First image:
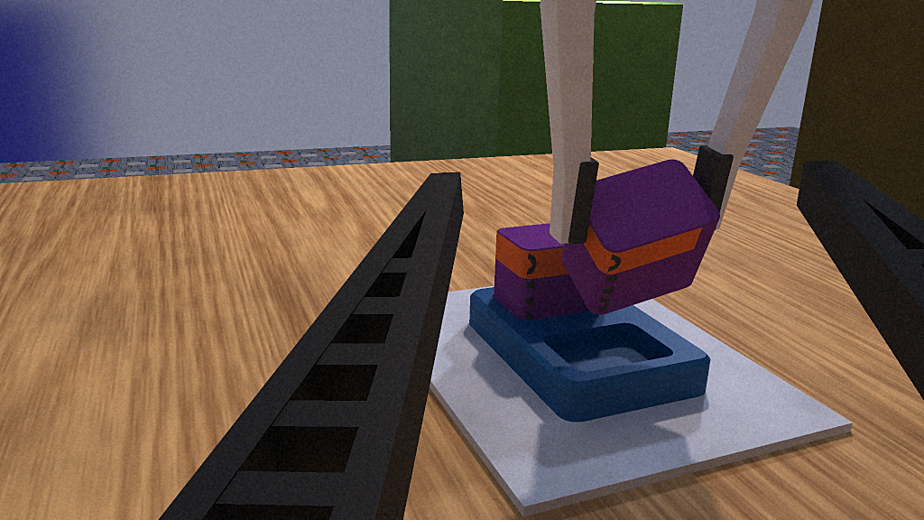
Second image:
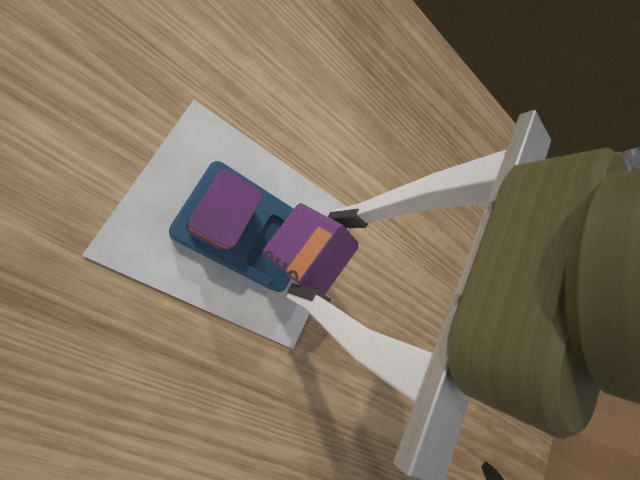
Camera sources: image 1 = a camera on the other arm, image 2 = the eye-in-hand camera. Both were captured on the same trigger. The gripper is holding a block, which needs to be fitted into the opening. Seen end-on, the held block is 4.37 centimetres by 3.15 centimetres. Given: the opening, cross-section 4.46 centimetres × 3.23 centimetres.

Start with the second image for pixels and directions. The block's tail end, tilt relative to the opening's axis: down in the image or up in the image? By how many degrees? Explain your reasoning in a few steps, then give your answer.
Leading end at (292, 237)
30 mm back along its center line: (321, 256)
If it were straight, that would be at (310, 233)
The difference has a component of 24.1 px down in the image
At about 1.61 px/mm, that's 24.1 / 1.61 = 15.0 mm
Its tail end leans asin(15.0 / 30) = 30° that way, so its leading end points up in the image
So: down, 30 deg
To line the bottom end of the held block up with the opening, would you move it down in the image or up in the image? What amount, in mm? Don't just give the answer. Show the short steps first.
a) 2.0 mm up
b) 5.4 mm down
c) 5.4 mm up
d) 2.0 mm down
Leading end at (292, 237), opening at (275, 246)
Gap along the axis ≈ 31.1 mm
Pushed straight in, it lands at (278, 239)
Its miss has a component of 6.9 px up in the image
Scale that way ≈ 1.27 px/mm
Offset = 6.9 / 1.27 = 5.4 mm
So: b
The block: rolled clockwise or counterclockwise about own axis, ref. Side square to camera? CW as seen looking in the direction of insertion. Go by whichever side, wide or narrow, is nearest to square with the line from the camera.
clockwise
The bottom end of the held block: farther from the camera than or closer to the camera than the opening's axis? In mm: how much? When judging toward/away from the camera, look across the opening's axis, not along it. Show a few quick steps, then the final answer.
The second image: leading end at (292, 237), opening at (275, 246)
The first image: leading end at (626, 269), opening at (606, 345)
Let g be the gap along the axis, d the offset away from the second image's camera, and s the offset downward in the second image
s ≈ -5.4 mm
In the second image it looks 12.1 mm out along the axis: 0.31 g + 0.95 d + 0.04 s = 12.1
In the first image it looks 29.9 mm out along the axis: 0.9 g - 0.13 d - 0.41 s = 29.9
Solving: g = 31.2 mm, d = 2.8 mm
So: farther, 2.8 mm
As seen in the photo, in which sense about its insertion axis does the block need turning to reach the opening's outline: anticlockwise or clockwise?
anticlockwise
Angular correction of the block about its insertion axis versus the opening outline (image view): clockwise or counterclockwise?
counterclockwise
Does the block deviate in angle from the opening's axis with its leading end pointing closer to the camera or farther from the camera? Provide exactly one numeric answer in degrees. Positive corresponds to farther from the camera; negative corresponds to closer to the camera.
-17
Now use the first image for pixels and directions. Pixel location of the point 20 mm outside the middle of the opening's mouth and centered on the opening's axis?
(611, 298)
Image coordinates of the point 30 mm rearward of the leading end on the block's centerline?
(640, 220)
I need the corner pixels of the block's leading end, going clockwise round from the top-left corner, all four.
(559, 255), (656, 225), (694, 284), (593, 317)
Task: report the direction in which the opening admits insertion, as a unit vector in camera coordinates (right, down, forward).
[-0.03, 0.94, 0.34]
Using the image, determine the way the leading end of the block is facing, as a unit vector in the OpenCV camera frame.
[0.01, 0.59, 0.81]
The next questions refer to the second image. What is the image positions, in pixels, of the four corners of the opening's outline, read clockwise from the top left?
(271, 212), (304, 232), (280, 281), (243, 262)
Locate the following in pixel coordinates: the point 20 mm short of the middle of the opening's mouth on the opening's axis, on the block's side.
(284, 245)
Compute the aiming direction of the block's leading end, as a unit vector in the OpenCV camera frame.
[-0.66, -0.41, 0.62]
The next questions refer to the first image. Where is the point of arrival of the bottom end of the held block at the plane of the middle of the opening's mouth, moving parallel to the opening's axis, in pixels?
(618, 342)
